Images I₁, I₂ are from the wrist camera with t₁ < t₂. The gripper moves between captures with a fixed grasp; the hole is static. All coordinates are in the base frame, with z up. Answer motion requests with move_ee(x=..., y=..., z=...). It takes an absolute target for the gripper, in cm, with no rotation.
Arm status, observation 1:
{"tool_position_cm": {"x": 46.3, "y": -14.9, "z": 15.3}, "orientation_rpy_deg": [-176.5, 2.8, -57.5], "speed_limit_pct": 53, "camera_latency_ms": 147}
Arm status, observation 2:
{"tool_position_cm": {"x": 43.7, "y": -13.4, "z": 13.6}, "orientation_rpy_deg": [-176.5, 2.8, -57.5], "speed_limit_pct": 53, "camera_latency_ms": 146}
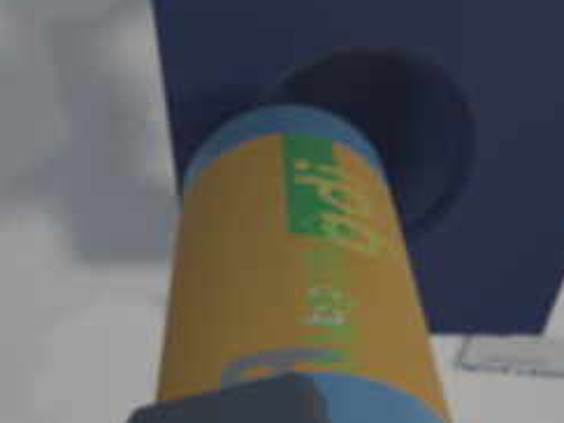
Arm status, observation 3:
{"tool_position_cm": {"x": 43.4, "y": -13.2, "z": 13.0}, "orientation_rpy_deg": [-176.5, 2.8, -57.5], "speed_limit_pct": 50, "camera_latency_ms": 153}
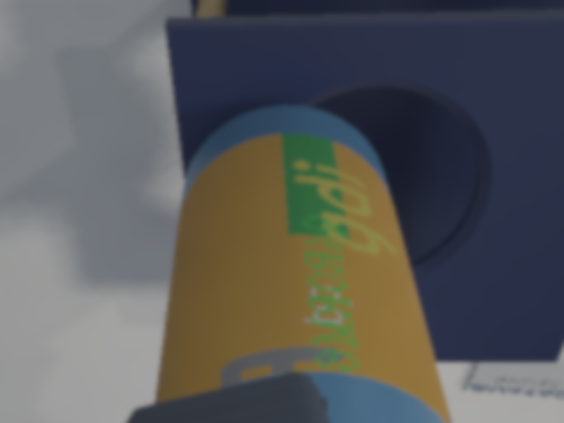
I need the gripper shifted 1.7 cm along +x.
move_ee(x=45.1, y=-13.2, z=13.0)
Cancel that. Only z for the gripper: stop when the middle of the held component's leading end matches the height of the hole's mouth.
move_ee(x=43.4, y=-13.2, z=12.8)
